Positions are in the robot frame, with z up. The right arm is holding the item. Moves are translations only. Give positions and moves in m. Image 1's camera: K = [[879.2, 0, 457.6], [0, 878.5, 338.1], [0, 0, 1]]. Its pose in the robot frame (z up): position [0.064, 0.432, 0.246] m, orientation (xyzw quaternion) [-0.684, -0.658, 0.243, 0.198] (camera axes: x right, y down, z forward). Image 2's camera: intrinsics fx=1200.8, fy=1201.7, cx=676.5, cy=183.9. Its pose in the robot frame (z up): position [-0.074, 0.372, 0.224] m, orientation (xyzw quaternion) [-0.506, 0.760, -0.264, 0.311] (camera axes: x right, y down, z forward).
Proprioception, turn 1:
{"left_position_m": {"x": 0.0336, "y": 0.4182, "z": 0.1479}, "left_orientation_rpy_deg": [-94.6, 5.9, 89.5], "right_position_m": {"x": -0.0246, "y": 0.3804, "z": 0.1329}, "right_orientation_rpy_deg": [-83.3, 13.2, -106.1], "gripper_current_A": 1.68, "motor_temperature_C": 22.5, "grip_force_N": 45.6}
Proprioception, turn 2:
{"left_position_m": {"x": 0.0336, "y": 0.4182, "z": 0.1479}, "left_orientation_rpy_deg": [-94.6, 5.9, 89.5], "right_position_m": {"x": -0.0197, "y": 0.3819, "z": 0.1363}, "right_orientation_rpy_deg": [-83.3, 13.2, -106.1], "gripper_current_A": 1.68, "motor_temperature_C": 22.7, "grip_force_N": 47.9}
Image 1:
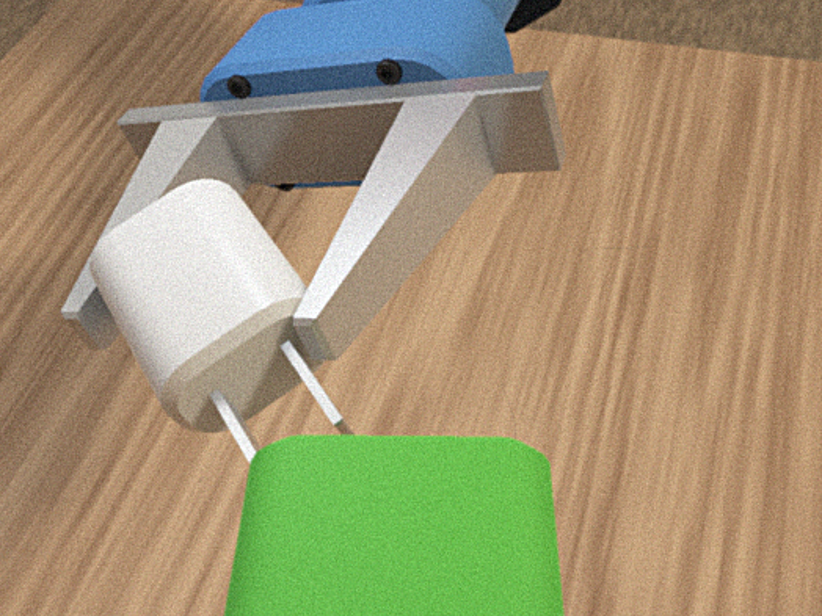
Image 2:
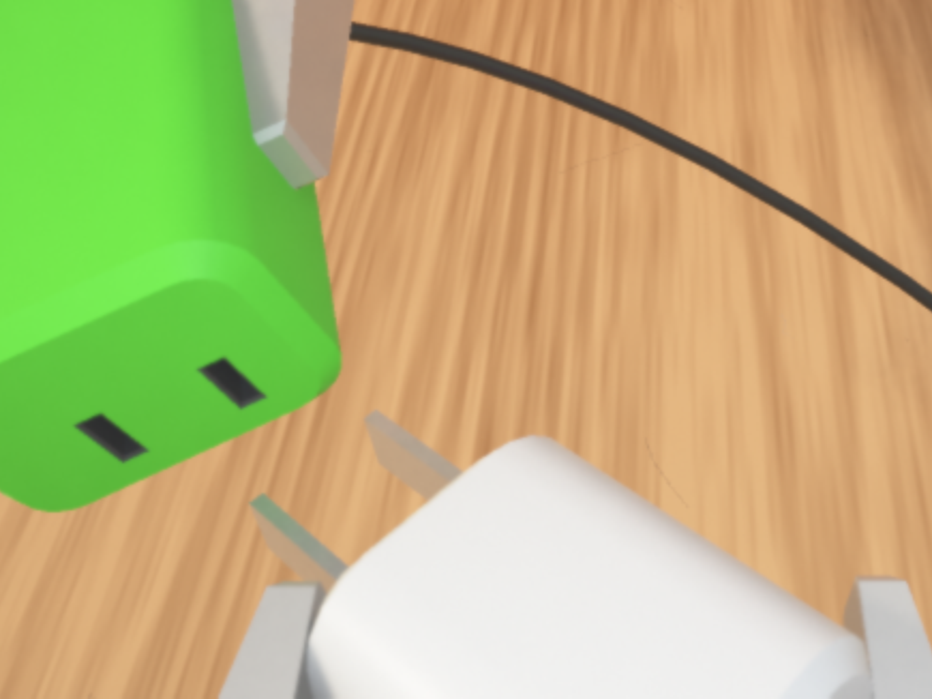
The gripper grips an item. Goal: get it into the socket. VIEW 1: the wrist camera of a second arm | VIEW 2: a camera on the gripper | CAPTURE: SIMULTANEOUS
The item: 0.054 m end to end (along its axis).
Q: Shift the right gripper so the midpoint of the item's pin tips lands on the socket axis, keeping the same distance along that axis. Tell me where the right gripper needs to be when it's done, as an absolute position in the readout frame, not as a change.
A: {"x": -0.0201, "y": 0.3938, "z": 0.1409}

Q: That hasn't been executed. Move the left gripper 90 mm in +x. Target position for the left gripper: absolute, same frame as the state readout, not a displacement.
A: {"x": 0.1236, "y": 0.4182, "z": 0.1479}
